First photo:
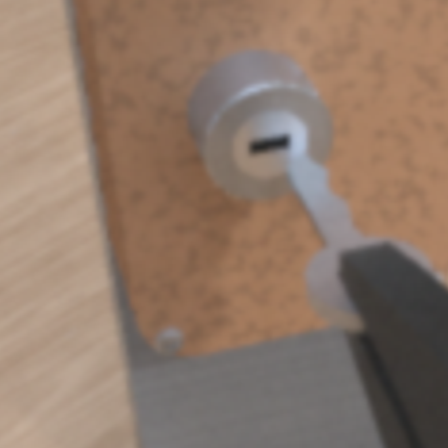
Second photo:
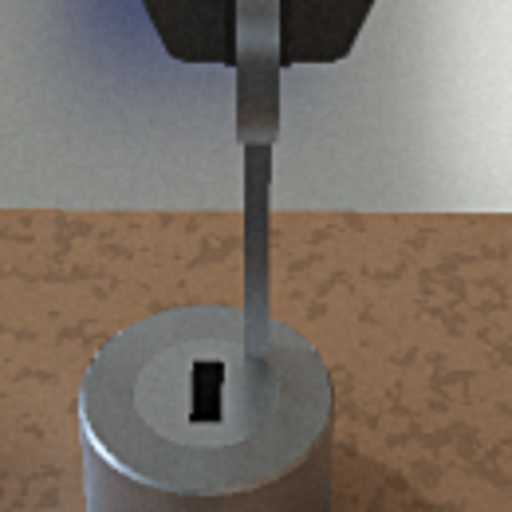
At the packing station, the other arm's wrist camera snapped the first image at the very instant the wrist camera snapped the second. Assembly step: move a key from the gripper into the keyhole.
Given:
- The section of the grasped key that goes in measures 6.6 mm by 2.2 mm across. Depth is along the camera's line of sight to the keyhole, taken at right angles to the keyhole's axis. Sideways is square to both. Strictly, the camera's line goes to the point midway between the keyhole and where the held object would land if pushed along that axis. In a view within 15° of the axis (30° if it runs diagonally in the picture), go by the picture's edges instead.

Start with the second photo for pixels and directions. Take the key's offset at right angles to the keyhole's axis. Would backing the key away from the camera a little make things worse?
Yes

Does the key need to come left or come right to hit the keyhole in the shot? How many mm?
Left, 4 mm

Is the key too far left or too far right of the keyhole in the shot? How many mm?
Right, 4 mm

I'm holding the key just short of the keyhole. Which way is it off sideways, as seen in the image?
Right.
